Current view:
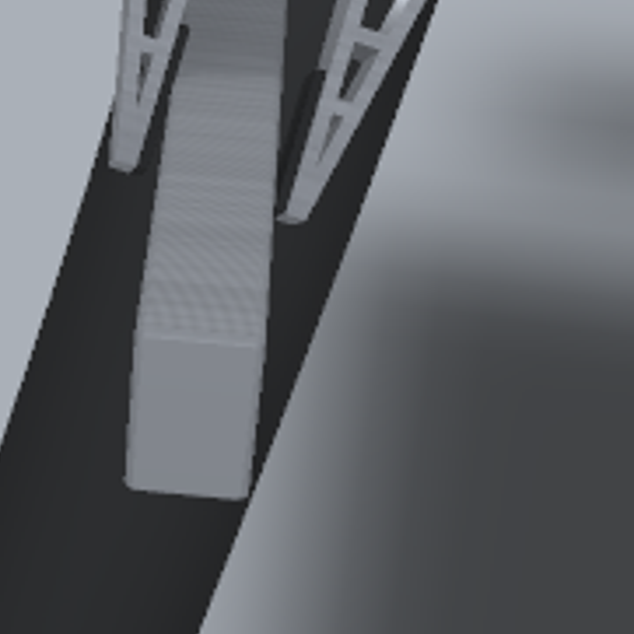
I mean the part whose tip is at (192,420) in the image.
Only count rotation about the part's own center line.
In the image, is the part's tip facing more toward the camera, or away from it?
toward
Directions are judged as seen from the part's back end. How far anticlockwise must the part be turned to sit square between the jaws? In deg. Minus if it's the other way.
14
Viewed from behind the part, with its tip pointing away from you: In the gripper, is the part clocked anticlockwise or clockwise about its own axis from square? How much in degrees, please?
clockwise, 14°
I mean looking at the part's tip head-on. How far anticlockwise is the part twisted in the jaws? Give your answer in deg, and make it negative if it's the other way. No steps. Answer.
14
